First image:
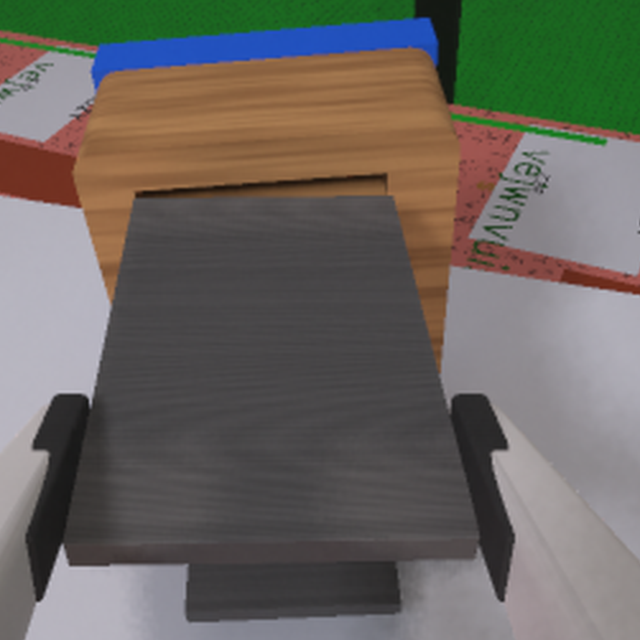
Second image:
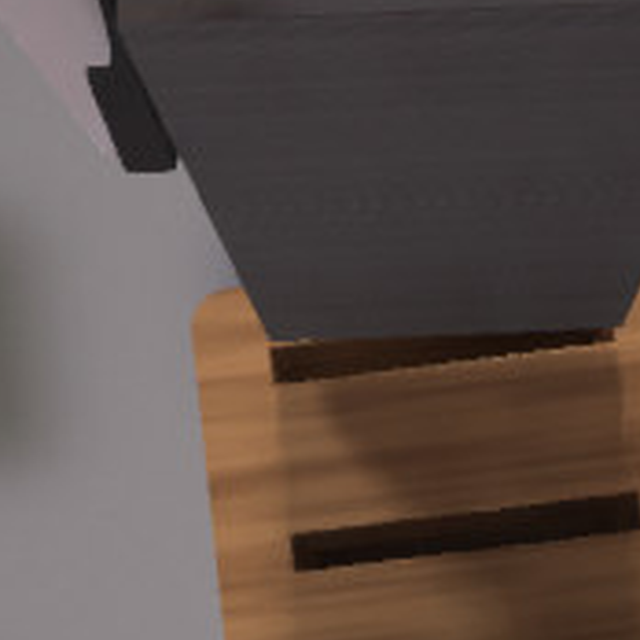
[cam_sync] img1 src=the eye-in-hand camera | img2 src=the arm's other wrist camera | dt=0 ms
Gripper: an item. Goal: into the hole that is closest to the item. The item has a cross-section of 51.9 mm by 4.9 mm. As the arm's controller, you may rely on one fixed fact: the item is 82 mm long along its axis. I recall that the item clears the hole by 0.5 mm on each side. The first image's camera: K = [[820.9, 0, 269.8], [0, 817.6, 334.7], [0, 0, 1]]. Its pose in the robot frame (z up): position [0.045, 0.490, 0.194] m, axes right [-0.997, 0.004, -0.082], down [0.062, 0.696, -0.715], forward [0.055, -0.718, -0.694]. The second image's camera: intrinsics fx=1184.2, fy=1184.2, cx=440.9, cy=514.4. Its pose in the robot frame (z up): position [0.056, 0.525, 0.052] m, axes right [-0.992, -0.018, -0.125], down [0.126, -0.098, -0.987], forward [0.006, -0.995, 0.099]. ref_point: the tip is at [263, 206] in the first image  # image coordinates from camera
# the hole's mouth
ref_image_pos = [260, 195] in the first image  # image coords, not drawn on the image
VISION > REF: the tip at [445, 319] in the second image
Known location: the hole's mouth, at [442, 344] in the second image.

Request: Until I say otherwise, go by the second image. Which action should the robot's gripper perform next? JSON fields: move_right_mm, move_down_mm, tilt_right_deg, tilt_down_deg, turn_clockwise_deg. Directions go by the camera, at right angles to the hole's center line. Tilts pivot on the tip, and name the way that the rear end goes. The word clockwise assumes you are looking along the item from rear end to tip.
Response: {"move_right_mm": -0.6, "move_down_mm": 2.1, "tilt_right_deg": -1, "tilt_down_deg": 4, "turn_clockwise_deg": -5}
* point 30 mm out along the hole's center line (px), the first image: [260, 288]
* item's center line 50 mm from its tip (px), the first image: [268, 376]
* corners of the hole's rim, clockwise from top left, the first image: [133, 192], [387, 174], [387, 197], [139, 215]
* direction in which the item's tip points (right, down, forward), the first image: [-0.02, -0.65, 0.76]
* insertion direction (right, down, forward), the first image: [0.00, -0.70, 0.72]
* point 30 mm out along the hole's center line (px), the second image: [438, 288]
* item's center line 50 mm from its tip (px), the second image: [444, 166]
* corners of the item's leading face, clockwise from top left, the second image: [269, 310], [619, 296], [621, 328], [270, 342]
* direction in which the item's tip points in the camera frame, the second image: [0.01, 0.16, 0.99]
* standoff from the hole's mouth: 7 mm
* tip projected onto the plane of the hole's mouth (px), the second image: [446, 331]
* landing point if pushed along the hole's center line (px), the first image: [263, 186]

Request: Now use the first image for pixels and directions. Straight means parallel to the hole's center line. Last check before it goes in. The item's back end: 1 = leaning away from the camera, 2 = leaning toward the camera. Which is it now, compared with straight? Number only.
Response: 2

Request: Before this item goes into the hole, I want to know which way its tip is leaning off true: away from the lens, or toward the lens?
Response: Away from the lens
